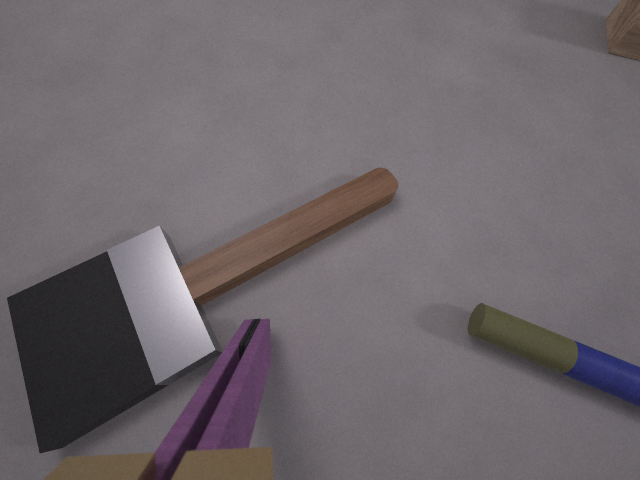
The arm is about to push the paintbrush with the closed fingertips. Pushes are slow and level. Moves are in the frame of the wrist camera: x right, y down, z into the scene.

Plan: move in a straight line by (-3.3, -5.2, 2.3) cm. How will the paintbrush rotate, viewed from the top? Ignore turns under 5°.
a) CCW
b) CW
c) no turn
a
